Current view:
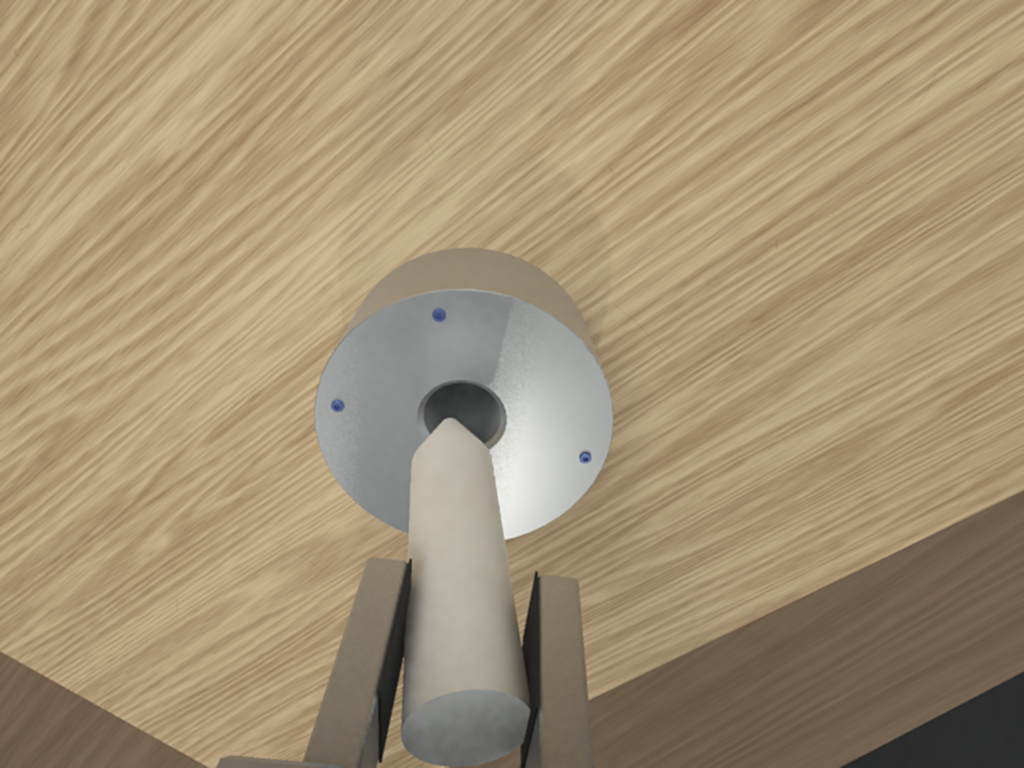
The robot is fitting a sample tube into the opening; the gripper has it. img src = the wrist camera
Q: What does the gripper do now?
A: Swing the sample tube's tail end 6° to the left, pivoting on its tip. Shift the sample tube 3.8 mm to the right. Then push it straight in.
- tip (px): (450, 425)
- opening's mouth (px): (462, 419)
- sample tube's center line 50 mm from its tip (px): (456, 535)
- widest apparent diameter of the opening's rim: 79 px
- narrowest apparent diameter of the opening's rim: 67 px
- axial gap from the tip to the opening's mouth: 5.8 mm
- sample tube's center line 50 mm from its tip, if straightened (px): (436, 531)
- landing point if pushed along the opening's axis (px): (451, 416)
